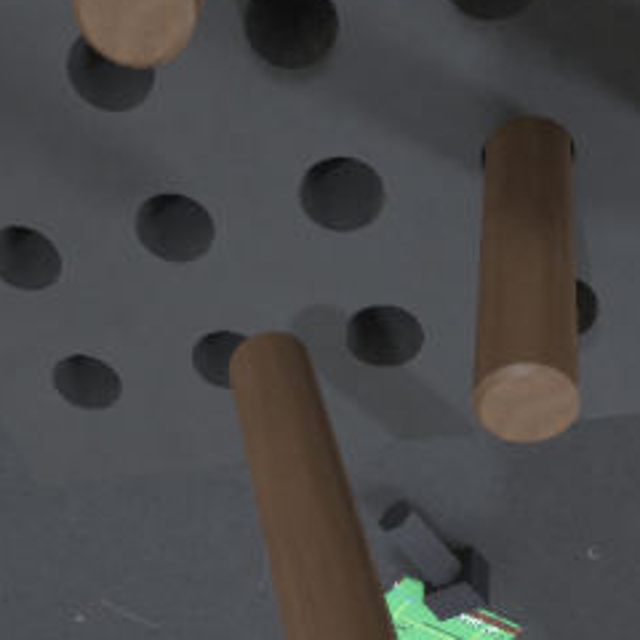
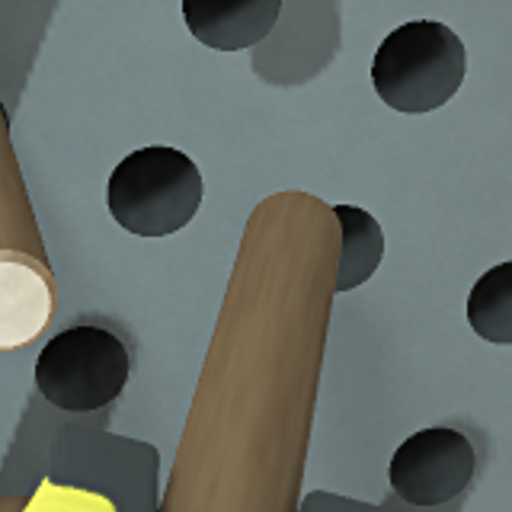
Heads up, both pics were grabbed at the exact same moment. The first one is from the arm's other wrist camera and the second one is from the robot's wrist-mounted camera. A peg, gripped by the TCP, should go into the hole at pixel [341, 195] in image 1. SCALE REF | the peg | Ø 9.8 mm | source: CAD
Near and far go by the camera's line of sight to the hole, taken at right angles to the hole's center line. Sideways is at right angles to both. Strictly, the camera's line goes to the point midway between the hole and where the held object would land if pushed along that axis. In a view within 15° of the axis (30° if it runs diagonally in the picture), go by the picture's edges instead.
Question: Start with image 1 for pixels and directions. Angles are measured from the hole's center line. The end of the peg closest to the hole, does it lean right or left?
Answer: It leans left.
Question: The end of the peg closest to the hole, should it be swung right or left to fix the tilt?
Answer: It should be swung right.
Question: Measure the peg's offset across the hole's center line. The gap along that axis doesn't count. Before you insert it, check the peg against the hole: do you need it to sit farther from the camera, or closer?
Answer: Closer
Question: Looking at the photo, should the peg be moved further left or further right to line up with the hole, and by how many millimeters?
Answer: Further right, 4.4 mm
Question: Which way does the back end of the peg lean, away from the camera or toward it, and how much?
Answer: Toward the camera, 10 degrees.
